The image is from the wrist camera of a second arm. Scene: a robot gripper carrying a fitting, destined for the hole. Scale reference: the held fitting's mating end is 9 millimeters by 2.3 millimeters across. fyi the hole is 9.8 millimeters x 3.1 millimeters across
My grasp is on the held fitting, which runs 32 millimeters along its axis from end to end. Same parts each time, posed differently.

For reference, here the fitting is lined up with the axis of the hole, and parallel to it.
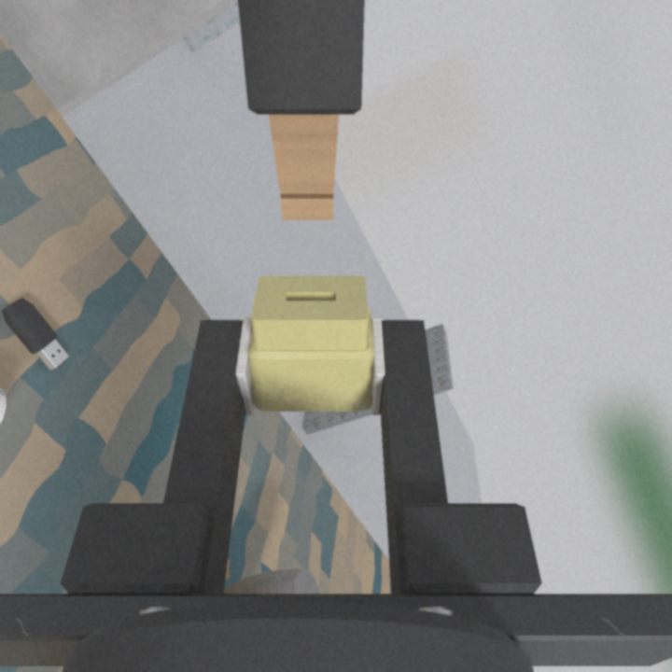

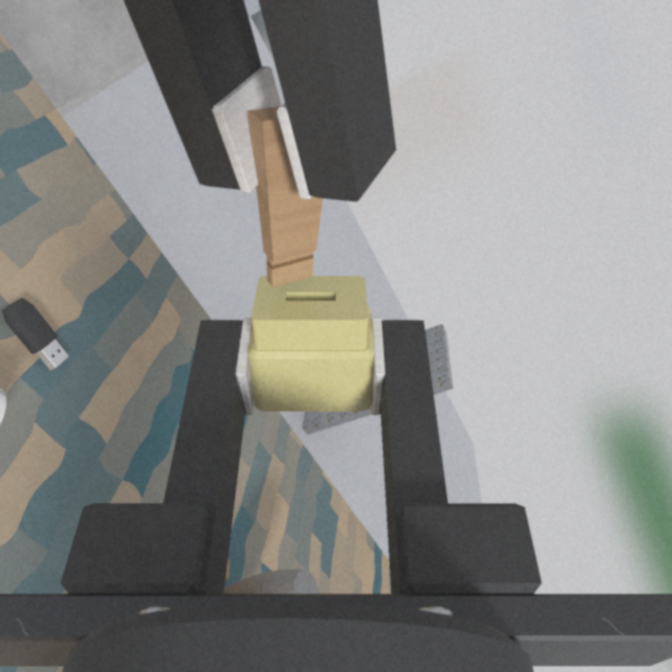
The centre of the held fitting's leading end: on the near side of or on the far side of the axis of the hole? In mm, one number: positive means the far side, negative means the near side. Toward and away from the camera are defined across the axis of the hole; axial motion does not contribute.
2.4

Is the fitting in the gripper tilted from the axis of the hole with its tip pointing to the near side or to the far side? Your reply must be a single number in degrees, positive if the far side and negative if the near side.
0.6

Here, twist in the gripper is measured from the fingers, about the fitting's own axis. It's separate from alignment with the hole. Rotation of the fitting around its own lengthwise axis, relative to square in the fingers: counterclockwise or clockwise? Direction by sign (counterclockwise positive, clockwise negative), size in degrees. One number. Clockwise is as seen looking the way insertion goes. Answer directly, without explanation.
-29.8

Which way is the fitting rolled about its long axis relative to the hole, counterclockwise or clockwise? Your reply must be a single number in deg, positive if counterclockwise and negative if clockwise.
32.3

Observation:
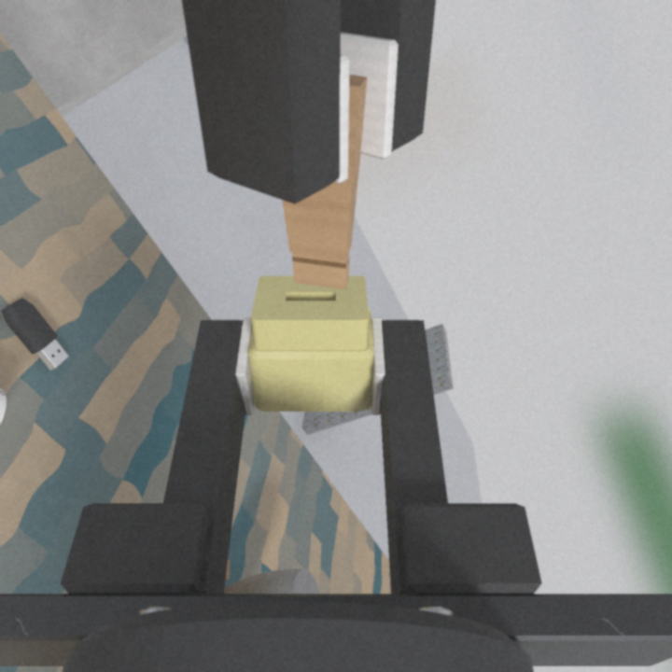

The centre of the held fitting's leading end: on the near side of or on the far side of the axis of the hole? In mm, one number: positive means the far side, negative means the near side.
-11.8

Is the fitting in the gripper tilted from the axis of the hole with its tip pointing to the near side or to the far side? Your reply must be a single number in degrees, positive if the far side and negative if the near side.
0.0

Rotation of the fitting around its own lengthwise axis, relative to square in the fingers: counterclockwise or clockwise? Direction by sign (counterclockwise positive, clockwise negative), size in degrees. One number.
22.7

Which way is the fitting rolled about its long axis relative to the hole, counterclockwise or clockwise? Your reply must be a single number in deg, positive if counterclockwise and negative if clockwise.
-14.2
